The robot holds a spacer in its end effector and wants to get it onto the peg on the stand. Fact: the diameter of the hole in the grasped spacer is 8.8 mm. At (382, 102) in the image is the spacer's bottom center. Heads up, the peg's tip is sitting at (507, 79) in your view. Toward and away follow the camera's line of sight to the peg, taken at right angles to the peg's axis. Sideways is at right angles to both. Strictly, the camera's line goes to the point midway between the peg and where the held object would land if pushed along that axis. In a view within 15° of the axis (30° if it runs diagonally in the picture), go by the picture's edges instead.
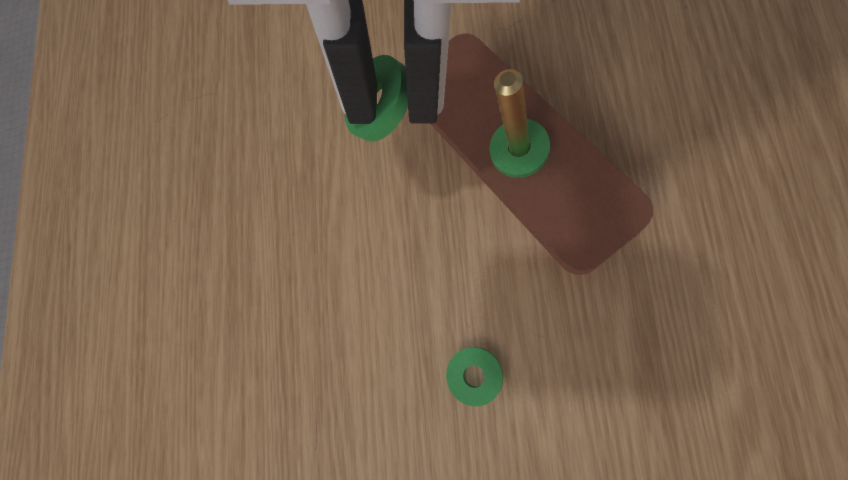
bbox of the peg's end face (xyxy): [499, 71, 515, 86]
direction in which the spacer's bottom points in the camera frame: [0.66, 0.17, 0.73]
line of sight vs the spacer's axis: 55°
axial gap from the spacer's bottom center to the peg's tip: 9.1 mm
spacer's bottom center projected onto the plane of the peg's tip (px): (393, 116)
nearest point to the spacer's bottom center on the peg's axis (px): (504, 60)

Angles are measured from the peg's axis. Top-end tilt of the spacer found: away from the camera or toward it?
The top end is tilted 12° away from the camera.

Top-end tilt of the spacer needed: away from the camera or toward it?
The top end needs tilting 12° toward the camera.

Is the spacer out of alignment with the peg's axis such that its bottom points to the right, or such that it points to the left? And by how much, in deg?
23° right
